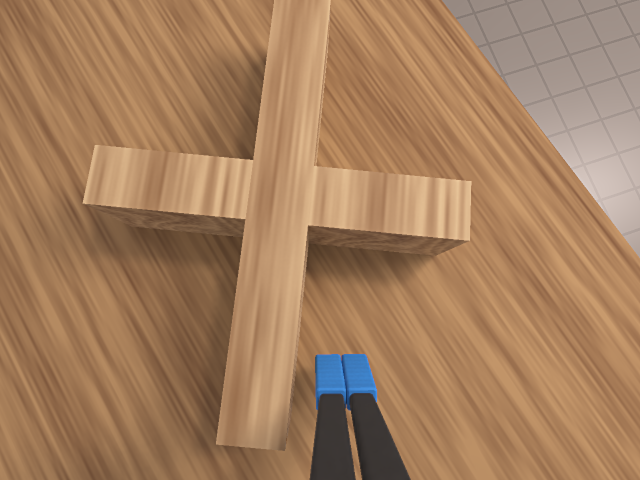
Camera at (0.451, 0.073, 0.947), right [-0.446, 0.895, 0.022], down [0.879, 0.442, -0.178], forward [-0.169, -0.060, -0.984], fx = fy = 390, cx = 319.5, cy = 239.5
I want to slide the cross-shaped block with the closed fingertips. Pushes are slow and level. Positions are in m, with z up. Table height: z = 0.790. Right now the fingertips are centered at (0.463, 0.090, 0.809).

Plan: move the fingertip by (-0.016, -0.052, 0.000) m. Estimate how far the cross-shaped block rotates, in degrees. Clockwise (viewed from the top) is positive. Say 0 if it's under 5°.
27

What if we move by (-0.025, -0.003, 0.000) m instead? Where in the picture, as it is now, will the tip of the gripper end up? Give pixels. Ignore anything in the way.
(363, 292)

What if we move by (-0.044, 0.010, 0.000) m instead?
(421, 261)
